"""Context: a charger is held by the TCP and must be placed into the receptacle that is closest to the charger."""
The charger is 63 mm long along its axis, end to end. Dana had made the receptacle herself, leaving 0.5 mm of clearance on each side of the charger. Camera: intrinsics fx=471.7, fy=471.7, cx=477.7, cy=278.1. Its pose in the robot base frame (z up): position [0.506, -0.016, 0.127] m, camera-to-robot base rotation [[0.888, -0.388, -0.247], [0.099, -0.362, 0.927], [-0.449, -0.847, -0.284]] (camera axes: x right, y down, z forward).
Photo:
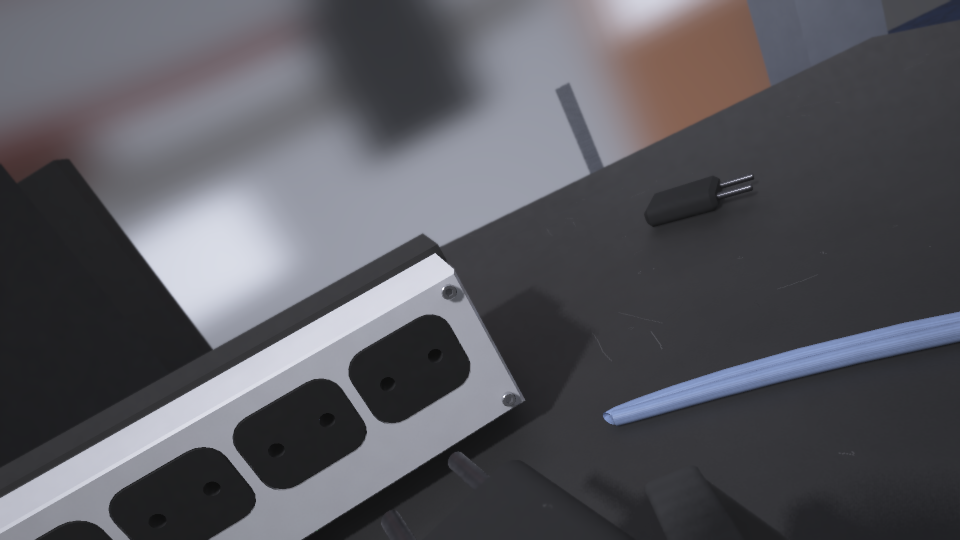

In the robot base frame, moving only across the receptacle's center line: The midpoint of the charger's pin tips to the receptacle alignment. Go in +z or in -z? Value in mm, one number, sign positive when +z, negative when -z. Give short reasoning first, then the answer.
Move right ≈ 5.0 mm, along [0.89, 0.37, -0.27]
Move away from the camera ≈ -4.1 mm, along [-0.25, -0.10, -0.96]
z: 5.0 × -0.27 + -4.1 × -0.96 = 2.6 mm
So: 2.6
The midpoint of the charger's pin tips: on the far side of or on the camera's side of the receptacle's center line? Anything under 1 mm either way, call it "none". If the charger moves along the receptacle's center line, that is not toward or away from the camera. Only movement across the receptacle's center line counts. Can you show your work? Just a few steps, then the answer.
Tip at (423, 488), receptacle at (411, 370)
Gap along the axis ≈ 59.4 mm
Pushed straight in, it lands at (400, 384)
Its miss has a component of 11.0 px away from the camera
Scale that way ≈ 2.66 px/mm
Offset = 11.0 / 2.66 = 4.1 mm
So: Far side
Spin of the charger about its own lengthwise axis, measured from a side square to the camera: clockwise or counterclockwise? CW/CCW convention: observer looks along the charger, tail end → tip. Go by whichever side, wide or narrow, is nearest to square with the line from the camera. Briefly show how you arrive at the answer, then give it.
Across its tip, its midline runs from (382, 525) to (462, 454)
Square to the camera, that would run from (384, 528) to (460, 451)
So it's rolled about 5° clockwise
So: Clockwise
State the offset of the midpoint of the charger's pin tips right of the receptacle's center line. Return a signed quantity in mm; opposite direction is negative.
-5.0
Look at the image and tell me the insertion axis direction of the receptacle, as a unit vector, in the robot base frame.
[-0.38, 0.92, 0.00]
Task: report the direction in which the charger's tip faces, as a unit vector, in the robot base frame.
[-0.62, 0.78, 0.01]
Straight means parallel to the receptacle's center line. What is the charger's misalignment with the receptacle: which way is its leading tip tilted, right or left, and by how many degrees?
Left, 16 degrees
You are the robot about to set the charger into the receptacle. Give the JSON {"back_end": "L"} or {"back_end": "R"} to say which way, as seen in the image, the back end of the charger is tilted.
{"back_end": "R"}
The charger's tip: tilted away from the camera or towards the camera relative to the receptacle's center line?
Away
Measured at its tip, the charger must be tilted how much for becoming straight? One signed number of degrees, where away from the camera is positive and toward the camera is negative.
-4°
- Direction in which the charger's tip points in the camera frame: [-0.48, -0.05, 0.88]
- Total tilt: 16 degrees
